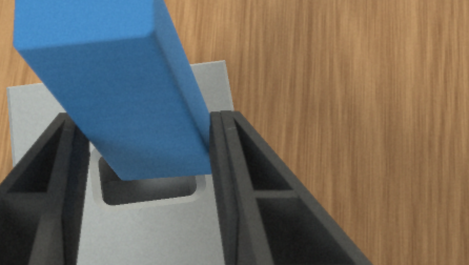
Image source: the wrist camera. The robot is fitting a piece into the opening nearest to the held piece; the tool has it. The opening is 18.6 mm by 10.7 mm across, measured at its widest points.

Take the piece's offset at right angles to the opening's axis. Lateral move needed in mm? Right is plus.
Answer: -4 mm

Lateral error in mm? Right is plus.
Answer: 4 mm

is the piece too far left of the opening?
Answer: no

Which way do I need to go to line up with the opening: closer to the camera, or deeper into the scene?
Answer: Deeper into the scene.

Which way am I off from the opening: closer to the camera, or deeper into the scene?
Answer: Closer to the camera.

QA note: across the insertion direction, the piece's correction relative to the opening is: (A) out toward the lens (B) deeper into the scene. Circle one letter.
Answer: B

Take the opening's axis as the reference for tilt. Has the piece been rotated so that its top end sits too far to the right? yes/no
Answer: no

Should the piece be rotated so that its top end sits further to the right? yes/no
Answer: yes

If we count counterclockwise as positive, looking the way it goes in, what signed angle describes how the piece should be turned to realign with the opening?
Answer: 7°
